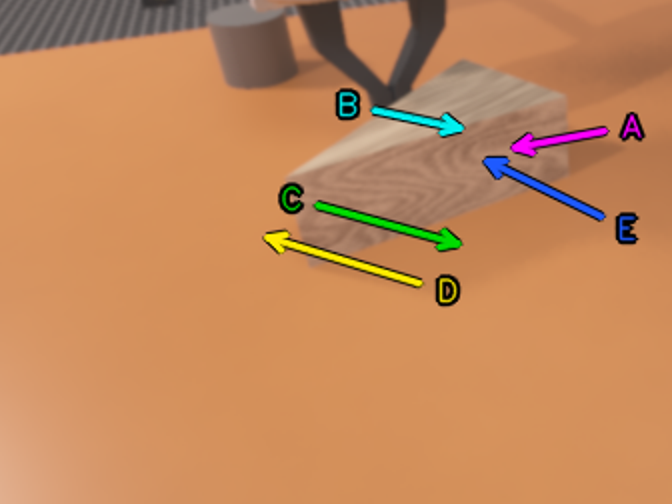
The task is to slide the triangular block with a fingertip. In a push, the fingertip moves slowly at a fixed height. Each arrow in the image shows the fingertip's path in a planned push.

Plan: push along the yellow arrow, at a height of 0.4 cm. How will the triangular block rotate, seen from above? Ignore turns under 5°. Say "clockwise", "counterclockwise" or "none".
clockwise
